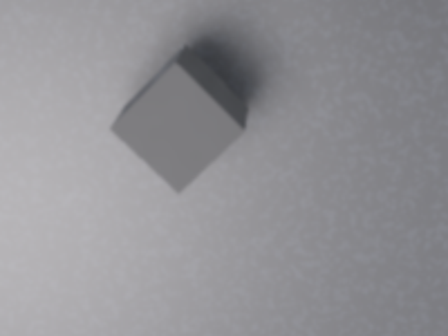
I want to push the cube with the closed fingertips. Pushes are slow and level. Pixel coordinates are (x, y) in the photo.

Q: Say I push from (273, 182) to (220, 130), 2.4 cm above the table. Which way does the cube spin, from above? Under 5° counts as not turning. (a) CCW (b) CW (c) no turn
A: a
